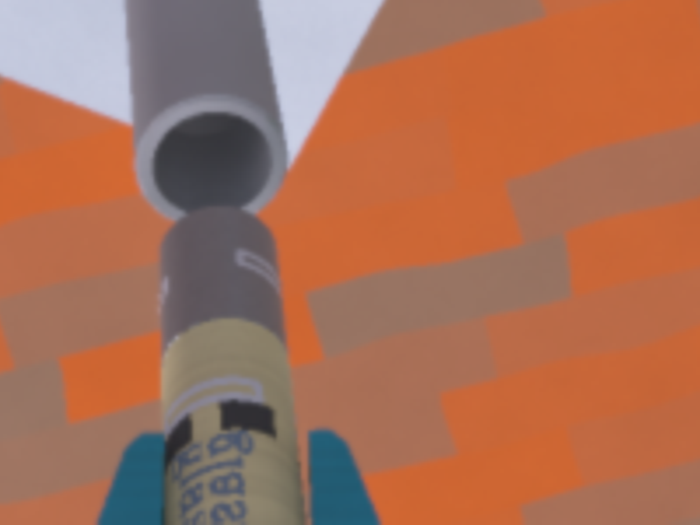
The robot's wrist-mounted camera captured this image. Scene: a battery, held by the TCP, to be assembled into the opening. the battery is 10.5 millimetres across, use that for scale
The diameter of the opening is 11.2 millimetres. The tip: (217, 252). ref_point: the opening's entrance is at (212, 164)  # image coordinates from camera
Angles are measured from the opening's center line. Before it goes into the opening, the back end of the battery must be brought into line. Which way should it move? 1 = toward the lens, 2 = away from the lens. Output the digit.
1

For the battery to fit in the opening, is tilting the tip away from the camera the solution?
Yes

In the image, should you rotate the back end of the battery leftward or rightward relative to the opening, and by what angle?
Rightward, 2°

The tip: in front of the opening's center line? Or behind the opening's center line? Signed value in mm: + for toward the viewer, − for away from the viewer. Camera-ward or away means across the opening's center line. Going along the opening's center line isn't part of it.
-2

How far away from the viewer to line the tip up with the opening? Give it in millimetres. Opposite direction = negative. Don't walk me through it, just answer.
-2

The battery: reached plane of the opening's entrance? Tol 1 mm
No
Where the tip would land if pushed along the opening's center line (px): (209, 185)
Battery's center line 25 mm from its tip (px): (232, 475)
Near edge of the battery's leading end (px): (211, 205)
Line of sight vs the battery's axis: 40 deg
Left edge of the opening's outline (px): (152, 173)
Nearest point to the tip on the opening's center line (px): (220, 230)
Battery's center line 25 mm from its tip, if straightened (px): (243, 461)

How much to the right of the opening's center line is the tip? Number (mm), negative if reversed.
0
